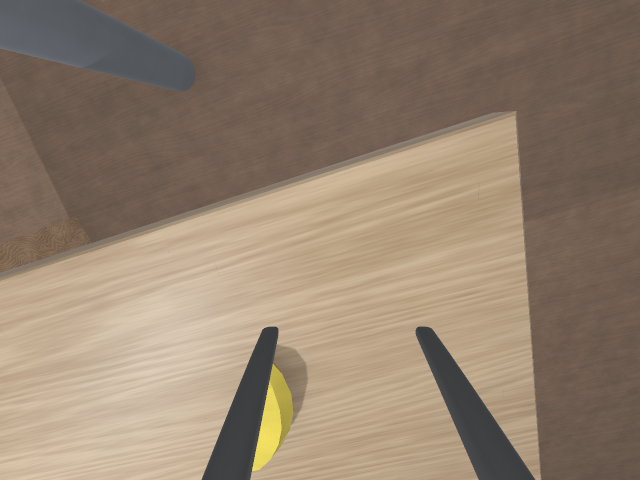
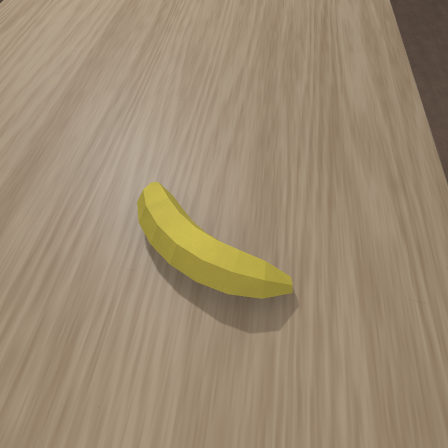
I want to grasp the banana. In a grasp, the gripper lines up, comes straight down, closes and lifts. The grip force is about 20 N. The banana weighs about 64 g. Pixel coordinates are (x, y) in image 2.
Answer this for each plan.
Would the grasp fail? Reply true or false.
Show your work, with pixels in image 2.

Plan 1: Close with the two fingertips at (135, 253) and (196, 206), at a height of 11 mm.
Way in: clear.
The fingers overlap it by 17 mm from their tips.
Width at the pads: 32 mm
Once gripped, the pads press on it about 15° from head-on.
Weight: about 64 g
Center of mass: (194, 242), 23 mm horizontally from the middle of where it's gripped
The pads can hold that.
Answer: false
